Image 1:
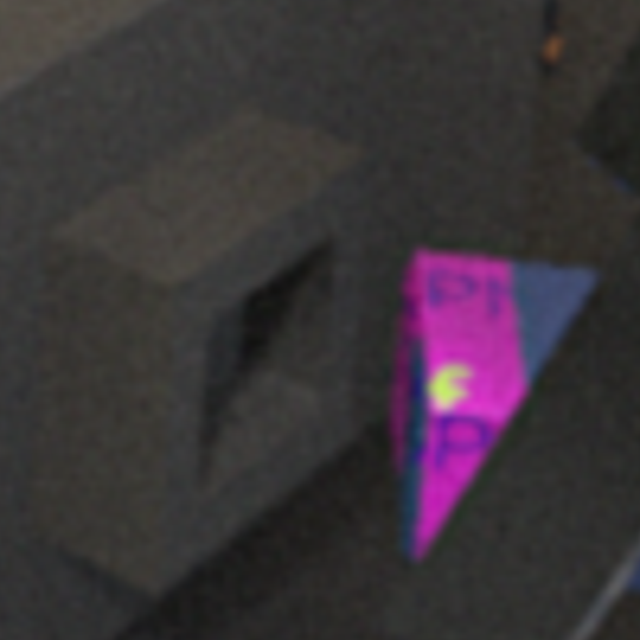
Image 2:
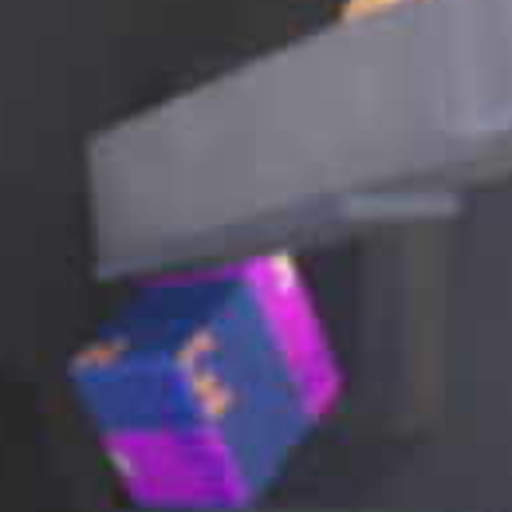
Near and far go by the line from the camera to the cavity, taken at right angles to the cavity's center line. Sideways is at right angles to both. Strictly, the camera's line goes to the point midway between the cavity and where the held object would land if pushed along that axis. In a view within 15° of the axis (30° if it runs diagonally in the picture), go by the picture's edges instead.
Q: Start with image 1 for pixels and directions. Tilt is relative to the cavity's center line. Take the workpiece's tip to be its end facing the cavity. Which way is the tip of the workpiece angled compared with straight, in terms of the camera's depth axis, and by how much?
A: Toward the camera, 28.2°
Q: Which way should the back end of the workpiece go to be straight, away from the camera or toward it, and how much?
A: Toward the camera, 28.2 degrees.
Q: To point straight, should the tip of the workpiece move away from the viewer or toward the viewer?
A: away
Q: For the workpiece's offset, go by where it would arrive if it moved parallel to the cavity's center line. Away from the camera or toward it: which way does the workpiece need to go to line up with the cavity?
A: toward
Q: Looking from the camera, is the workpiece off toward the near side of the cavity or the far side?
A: Far side
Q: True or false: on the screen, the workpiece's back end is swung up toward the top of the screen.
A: True
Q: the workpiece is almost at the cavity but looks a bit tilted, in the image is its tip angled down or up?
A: its tip is angled down.
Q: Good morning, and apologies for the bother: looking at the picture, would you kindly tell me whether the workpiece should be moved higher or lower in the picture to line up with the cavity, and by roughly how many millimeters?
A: Lower, by 1 mm
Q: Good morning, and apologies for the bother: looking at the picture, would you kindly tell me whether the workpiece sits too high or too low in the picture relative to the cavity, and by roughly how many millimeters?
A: Too high, by 1 mm
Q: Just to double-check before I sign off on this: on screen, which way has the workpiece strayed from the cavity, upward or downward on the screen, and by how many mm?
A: Upward, 1 mm
